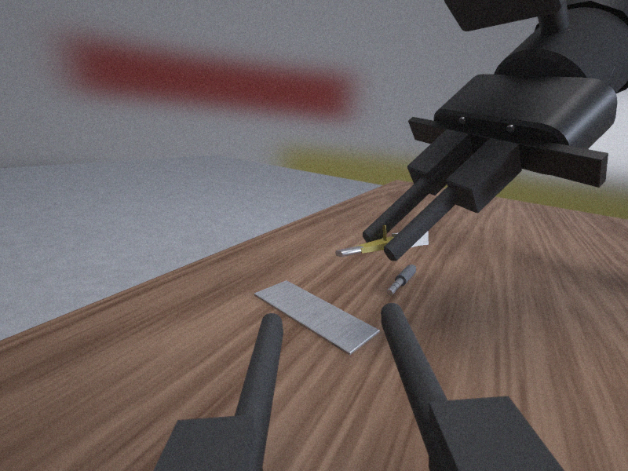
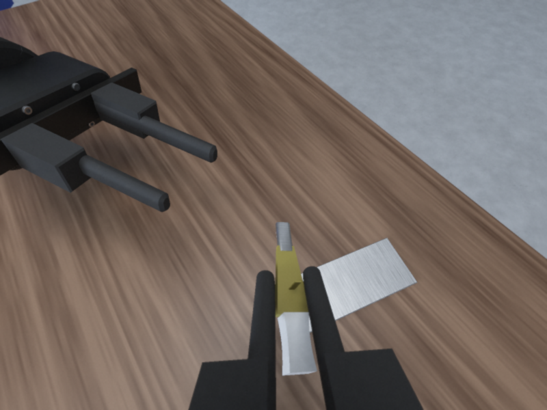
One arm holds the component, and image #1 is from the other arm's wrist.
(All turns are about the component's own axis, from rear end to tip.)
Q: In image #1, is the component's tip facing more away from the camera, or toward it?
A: toward
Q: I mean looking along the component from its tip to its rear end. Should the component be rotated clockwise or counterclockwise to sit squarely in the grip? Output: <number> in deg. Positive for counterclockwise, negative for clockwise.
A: -19
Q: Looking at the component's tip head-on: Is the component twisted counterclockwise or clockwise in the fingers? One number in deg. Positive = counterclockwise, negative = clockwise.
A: 19
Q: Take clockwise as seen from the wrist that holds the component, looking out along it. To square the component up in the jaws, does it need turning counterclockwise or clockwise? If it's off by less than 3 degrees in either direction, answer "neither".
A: counterclockwise
